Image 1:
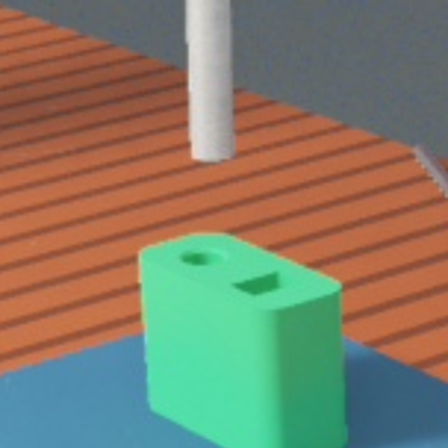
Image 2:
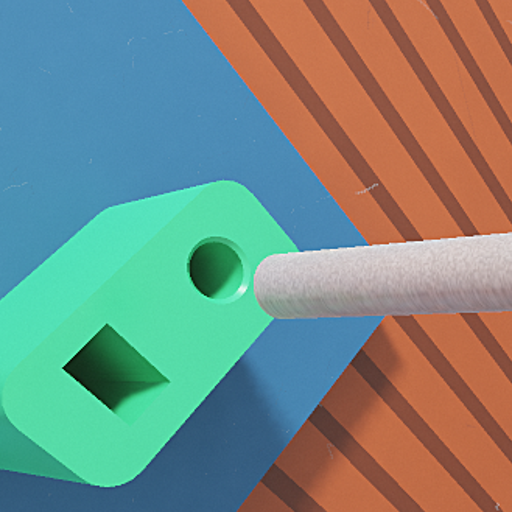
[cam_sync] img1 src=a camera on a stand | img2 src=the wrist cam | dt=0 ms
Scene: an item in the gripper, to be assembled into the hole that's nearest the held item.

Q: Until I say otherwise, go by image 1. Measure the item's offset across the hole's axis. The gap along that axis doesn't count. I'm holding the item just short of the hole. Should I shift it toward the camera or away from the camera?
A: I should shift it away from the camera.
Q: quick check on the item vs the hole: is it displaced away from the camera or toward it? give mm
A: toward the camera, 7 mm
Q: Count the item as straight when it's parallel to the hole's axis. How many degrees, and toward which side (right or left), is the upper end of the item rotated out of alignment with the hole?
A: 2° to the right
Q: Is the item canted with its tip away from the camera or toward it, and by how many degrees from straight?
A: Tip toward the camera, 5°
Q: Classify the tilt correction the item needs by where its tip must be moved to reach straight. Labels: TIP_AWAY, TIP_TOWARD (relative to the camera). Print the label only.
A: TIP_AWAY
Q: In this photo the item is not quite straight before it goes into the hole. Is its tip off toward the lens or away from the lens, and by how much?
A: Toward the lens, 5°
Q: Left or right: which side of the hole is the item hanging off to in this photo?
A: right
